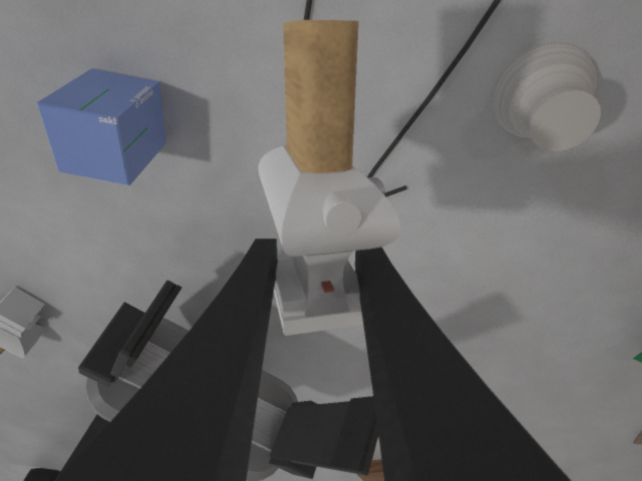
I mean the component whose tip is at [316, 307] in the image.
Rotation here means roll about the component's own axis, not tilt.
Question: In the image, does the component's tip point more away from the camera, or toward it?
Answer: Away
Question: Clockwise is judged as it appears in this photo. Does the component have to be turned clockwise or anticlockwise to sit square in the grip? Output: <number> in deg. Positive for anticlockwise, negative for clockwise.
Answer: -12
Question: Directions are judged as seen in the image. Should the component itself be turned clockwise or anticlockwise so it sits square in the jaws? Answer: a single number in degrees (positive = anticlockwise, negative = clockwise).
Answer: -12
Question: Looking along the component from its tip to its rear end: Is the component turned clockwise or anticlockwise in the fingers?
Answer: Clockwise
